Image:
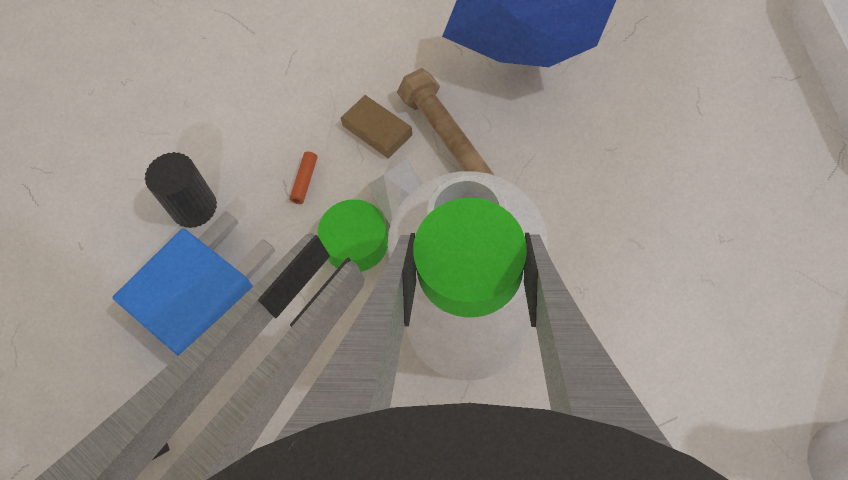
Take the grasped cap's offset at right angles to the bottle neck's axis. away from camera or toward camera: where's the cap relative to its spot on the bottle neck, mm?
toward camera, 21 mm
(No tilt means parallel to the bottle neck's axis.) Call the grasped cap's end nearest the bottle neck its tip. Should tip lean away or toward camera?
toward
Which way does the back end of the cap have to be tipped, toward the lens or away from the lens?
Away from the lens
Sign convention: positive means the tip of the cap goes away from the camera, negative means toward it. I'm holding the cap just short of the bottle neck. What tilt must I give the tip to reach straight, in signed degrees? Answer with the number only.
-2
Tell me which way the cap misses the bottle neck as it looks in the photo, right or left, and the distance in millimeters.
Right, 1 millimeter
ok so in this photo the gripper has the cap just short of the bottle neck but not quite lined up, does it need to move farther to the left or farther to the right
farther to the left
